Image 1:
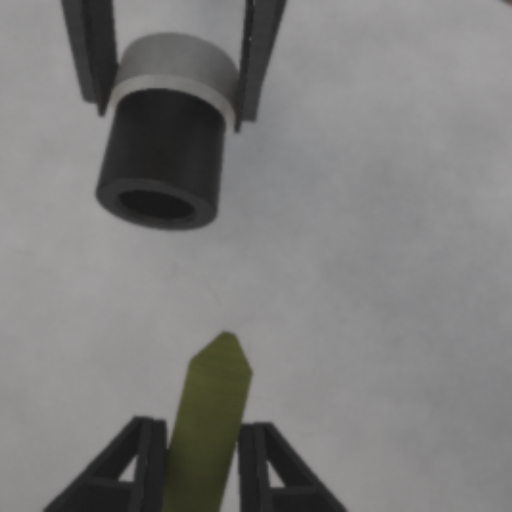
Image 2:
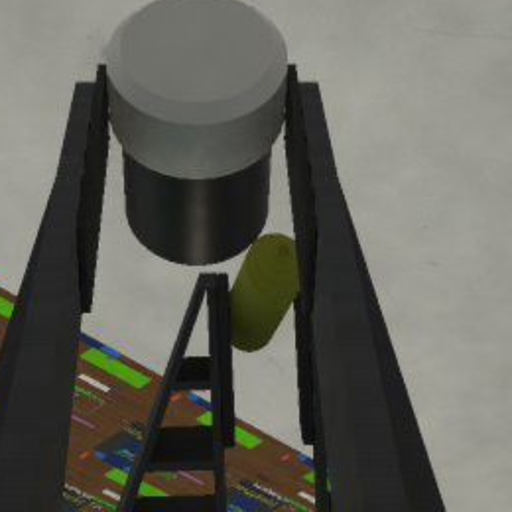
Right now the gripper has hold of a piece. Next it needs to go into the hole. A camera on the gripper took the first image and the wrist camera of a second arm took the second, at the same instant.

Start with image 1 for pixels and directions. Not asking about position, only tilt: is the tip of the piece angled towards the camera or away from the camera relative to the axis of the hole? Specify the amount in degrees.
17° towards
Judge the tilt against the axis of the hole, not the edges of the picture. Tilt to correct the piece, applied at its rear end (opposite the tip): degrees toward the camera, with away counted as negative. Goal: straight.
17°
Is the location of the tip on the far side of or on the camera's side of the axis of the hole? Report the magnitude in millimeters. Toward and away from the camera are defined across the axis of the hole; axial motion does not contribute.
5.4 mm to the far side
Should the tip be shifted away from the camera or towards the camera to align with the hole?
Towards
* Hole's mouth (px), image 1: [155, 208]
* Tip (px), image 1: [229, 332]
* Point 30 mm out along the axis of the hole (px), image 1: [129, 379]
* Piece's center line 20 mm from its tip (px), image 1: [204, 439]
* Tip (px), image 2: [283, 250]
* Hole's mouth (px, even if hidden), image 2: [196, 204]
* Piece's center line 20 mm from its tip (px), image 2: [262, 292]
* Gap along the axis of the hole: 19.2 mm
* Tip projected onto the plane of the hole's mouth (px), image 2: [289, 170]
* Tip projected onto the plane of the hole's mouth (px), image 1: [236, 230]
